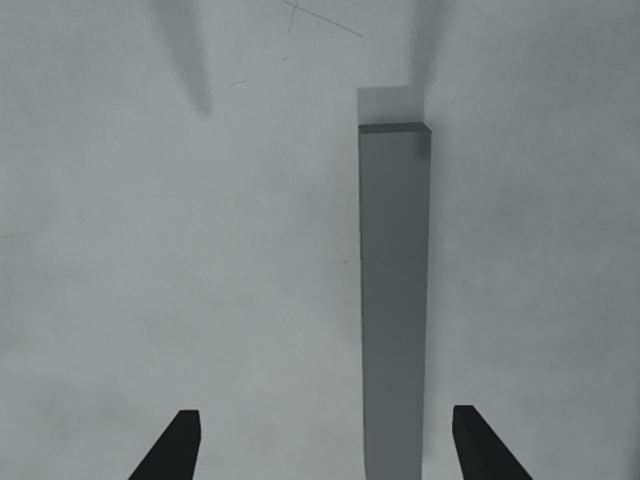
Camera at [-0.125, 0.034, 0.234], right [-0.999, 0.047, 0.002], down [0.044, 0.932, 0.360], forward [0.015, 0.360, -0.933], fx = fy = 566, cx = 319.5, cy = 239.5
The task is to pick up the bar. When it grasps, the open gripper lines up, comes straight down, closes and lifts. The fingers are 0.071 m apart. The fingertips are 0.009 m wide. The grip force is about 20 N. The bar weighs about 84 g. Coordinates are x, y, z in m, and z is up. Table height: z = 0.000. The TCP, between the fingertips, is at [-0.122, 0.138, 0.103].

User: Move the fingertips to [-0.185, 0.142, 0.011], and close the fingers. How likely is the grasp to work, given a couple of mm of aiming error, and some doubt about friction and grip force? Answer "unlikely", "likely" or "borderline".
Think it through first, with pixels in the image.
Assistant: Open fingertips: [386, 283] and [550, 280]
Their height above the table: 0.011 m
Way in: a finger hits the bar at [379, 300].
Answer: unlikely

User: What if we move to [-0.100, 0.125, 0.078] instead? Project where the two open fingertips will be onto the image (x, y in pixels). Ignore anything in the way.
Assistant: [140, 339] and [365, 335]

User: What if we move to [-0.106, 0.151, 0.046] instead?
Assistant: [190, 354] and [375, 350]
